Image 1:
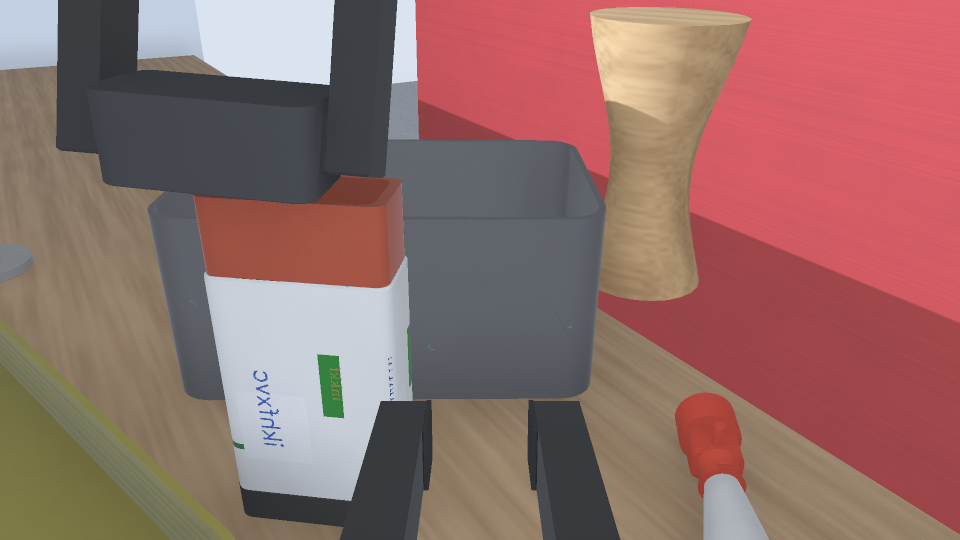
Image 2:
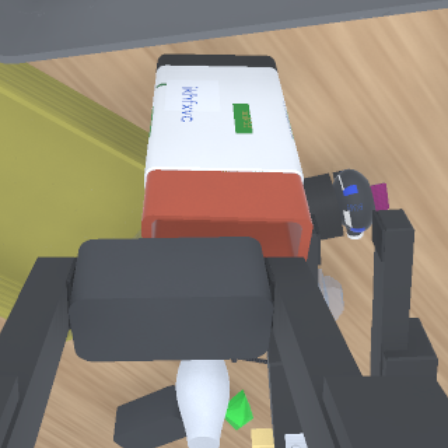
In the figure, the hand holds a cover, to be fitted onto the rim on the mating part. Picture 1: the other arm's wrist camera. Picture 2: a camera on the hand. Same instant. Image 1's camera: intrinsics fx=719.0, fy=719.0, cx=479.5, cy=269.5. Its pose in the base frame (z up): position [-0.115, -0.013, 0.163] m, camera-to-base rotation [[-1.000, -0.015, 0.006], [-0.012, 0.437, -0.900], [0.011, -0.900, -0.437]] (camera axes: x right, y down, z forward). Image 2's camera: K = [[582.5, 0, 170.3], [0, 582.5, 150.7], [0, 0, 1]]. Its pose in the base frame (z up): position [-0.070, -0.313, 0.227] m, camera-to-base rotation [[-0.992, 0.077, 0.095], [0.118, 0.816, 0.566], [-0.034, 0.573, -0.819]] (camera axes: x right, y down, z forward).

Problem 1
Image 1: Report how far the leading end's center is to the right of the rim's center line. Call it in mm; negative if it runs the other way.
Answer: -17.7
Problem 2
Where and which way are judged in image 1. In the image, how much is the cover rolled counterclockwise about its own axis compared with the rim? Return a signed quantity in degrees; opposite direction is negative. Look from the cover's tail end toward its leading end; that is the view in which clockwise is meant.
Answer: 0.8
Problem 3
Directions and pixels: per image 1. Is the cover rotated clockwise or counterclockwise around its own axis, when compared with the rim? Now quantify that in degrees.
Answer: Counterclockwise, 0.8°
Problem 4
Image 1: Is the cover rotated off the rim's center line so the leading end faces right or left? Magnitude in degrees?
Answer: Left, 2.8°
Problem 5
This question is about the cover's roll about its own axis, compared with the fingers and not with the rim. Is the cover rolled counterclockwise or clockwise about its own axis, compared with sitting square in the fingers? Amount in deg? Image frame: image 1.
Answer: Counterclockwise, 0.7°
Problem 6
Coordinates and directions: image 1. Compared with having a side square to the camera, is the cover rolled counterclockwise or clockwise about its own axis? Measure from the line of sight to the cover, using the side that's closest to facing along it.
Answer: Clockwise
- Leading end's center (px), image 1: [226, 178]
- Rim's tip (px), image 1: [300, 187]
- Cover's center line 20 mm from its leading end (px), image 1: [218, 98]
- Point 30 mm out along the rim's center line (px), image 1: [287, 69]
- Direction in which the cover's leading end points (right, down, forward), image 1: [-0.06, 0.90, 0.43]
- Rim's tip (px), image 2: [225, 245]
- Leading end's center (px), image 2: [170, 269]
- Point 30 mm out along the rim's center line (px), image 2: [230, 327]
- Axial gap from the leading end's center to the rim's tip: 3.8 mm
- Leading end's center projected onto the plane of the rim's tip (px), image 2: [170, 259]
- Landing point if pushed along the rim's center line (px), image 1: [228, 192]
